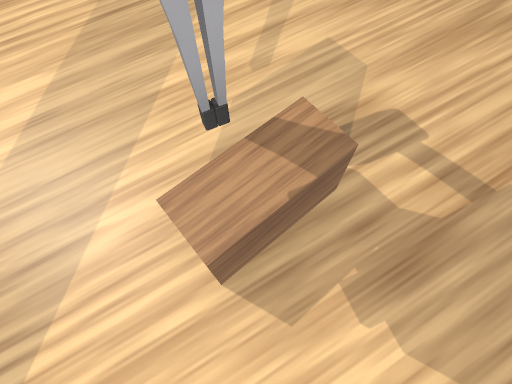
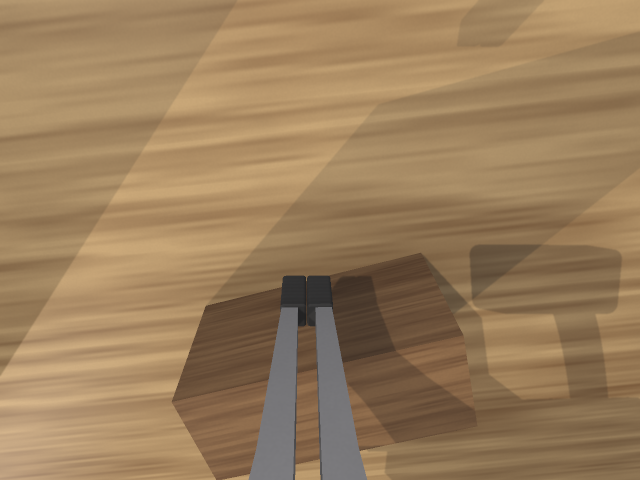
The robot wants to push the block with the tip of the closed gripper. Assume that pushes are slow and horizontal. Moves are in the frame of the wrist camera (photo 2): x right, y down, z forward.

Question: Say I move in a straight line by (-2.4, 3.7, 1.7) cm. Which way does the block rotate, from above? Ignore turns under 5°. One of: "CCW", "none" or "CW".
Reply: CCW

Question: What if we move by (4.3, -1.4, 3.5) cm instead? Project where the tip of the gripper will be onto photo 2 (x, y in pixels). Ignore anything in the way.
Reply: (421, 240)
